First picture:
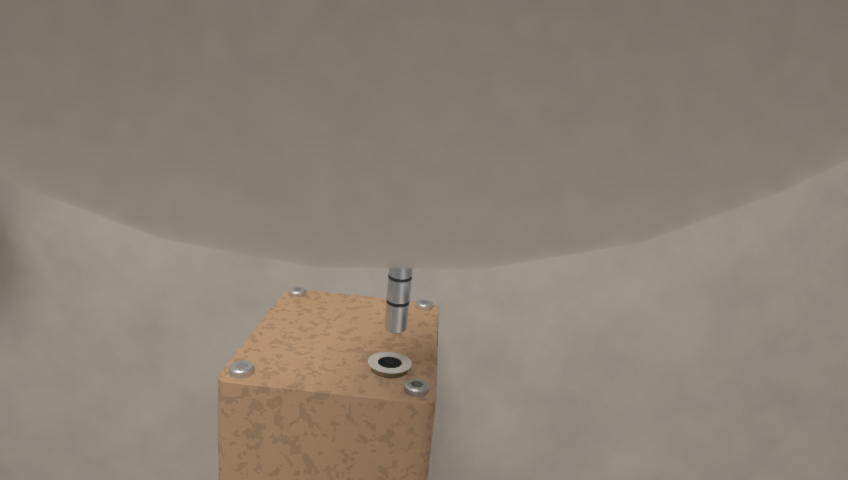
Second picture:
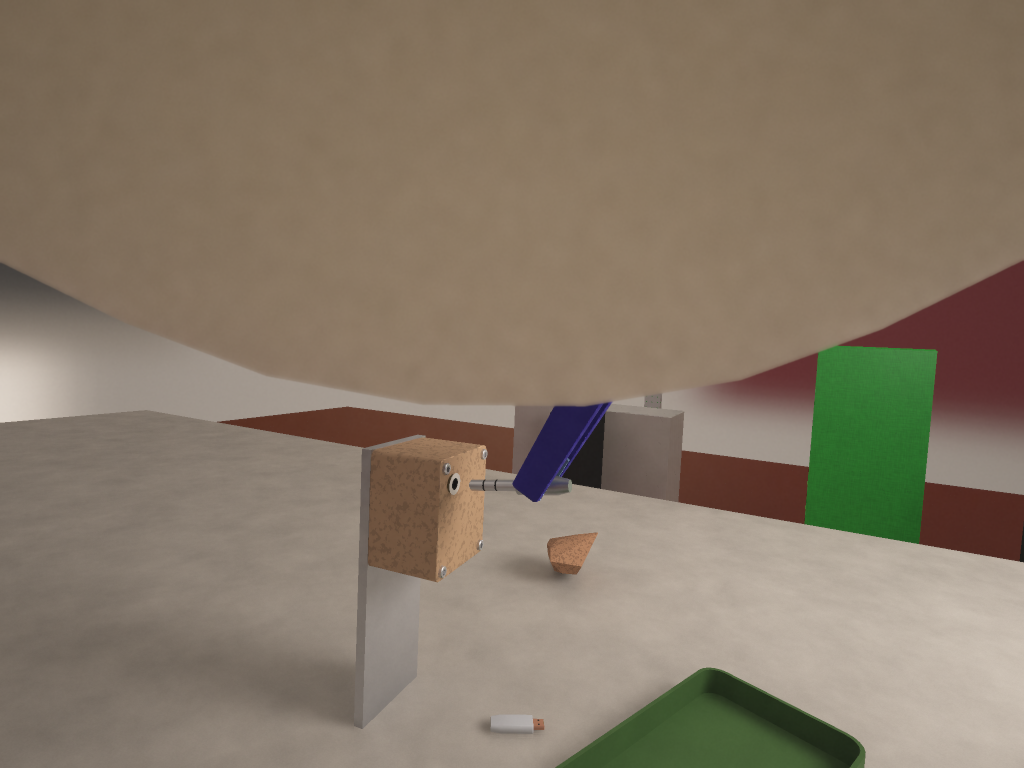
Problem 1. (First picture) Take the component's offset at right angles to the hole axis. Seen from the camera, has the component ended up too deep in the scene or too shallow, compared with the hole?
Too shallow

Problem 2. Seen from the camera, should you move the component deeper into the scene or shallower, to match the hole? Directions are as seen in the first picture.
Deeper

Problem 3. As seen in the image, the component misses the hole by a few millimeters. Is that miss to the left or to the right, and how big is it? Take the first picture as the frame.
To the right, 1 mm

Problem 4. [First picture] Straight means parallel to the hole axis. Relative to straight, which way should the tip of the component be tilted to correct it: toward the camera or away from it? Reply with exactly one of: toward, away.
toward

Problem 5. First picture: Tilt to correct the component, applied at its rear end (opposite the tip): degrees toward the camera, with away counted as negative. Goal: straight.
-8°
